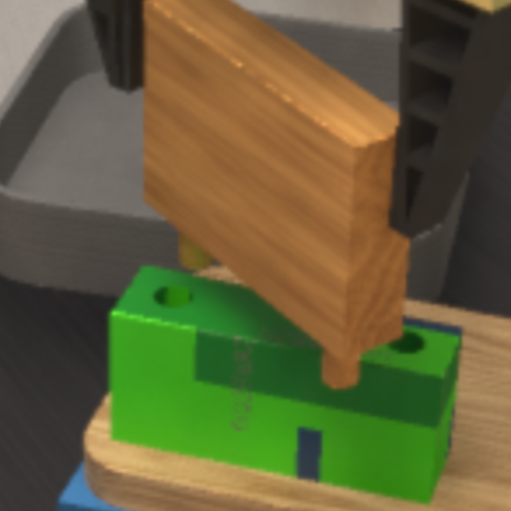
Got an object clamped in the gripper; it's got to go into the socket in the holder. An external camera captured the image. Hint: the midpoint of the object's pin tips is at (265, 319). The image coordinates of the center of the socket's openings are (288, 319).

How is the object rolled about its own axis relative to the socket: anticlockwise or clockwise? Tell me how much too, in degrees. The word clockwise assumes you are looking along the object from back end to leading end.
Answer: clockwise, 38 degrees

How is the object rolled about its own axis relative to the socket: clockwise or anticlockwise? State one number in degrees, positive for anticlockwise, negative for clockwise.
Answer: -38

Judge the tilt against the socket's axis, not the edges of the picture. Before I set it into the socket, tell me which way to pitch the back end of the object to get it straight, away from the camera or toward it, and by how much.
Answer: Away from the camera by 2°

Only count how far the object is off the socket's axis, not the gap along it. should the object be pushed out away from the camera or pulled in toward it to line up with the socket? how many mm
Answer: pushed out away from the camera, 4.8 mm

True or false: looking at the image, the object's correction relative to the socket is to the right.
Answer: True

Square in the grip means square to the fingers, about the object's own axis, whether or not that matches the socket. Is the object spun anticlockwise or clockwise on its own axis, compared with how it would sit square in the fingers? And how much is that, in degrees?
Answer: clockwise, 10 degrees

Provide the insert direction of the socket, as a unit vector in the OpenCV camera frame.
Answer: [-0.09, 0.85, 0.51]

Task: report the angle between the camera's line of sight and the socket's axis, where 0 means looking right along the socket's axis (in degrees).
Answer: 57 degrees

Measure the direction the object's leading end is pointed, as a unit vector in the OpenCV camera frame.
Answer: [-0.08, 0.84, 0.54]

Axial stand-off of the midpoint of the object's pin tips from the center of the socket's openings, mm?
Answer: 2.9 mm

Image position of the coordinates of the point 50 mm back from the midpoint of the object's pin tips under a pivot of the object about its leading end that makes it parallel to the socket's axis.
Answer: (277, 88)

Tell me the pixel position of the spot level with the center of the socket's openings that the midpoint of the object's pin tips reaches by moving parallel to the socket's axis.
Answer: (264, 331)
